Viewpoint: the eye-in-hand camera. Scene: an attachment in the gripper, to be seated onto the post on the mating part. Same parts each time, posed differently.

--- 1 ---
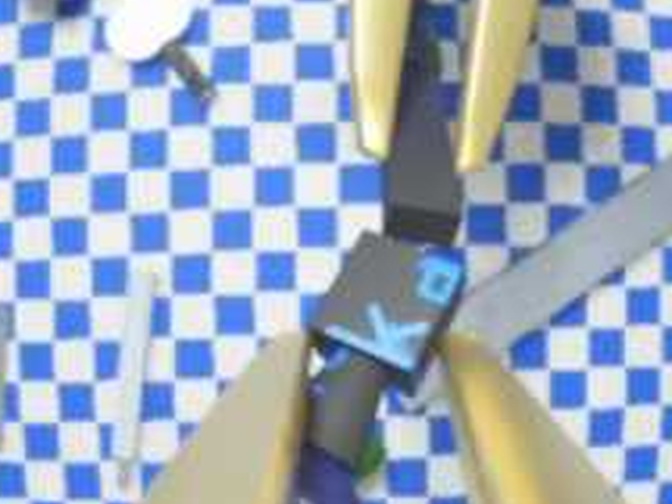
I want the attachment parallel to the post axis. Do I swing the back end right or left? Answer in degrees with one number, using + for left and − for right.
-29.4

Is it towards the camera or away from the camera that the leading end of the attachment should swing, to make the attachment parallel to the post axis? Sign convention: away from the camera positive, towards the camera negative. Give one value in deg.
19.3

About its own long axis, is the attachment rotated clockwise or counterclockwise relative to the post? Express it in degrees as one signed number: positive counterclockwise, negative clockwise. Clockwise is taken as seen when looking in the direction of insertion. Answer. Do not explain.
10.8

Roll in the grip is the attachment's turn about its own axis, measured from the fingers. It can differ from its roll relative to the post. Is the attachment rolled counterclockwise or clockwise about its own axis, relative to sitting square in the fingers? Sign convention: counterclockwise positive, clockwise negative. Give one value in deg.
5.5

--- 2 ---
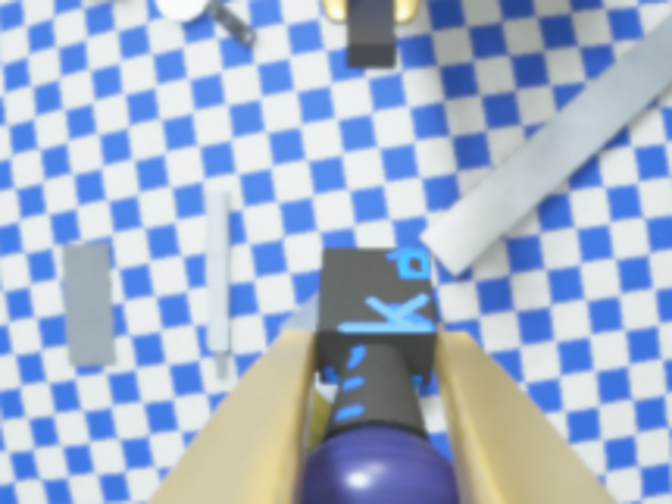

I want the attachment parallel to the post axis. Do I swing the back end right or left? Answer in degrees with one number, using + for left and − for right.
0.0

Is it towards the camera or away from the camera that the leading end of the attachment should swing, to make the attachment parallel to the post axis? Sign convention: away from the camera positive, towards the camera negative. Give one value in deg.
0.0

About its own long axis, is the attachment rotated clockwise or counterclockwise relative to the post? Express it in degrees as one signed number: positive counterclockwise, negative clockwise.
0.0

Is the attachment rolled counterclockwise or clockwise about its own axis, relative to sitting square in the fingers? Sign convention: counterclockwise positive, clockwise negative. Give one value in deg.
0.0
